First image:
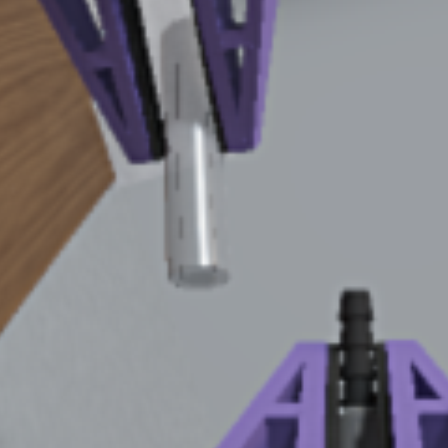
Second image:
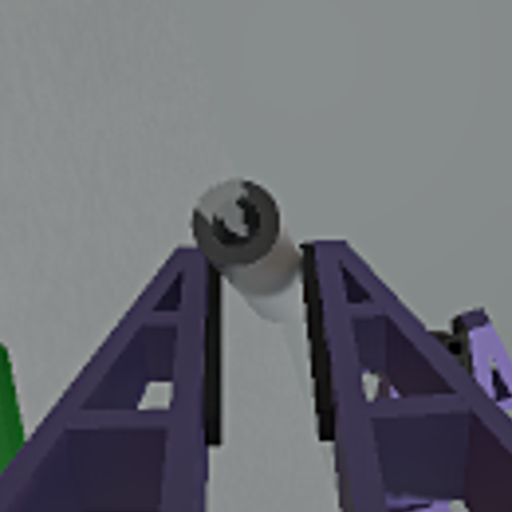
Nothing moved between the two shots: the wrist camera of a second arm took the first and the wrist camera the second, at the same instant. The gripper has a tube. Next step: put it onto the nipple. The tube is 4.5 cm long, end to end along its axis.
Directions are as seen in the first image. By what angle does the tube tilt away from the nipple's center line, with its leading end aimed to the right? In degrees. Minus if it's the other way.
5
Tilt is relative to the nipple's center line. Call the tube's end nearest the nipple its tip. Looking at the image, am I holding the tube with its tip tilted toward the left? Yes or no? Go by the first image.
No
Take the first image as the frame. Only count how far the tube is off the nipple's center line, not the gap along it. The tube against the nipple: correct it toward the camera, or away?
toward the camera
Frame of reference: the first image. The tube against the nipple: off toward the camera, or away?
away
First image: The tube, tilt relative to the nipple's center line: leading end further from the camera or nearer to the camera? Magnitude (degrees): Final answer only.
nearer, 6°
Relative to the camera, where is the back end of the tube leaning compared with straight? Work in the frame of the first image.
Away from the camera
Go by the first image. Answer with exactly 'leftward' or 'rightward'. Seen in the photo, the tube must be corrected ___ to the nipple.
rightward
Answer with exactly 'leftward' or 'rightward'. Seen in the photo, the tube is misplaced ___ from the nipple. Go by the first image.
leftward
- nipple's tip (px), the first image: (355, 292)
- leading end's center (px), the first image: (199, 278)
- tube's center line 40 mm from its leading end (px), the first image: (190, 58)
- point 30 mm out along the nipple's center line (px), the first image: (351, 88)
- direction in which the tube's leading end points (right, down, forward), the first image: [0.13, 0.87, -0.47]
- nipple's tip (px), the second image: (455, 347)
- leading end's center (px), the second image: (280, 291)
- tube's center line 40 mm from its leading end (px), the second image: (242, 233)
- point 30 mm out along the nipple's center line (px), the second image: (496, 338)
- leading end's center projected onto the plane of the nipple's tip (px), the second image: (280, 295)
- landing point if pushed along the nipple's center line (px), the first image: (198, 321)
